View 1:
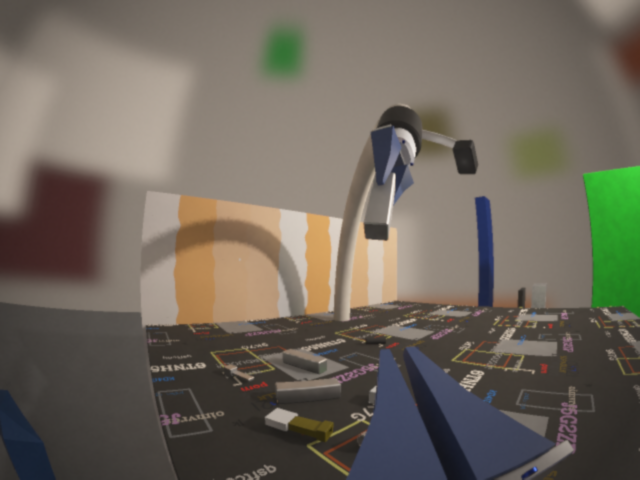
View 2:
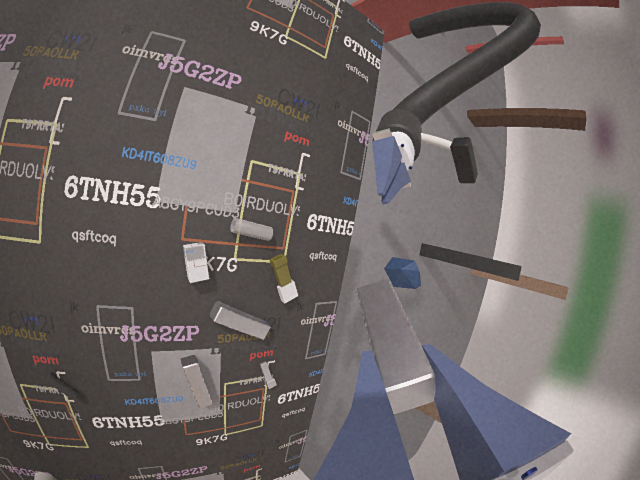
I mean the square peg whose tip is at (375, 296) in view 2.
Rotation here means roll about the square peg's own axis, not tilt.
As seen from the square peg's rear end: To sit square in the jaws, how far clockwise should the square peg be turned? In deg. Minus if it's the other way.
17
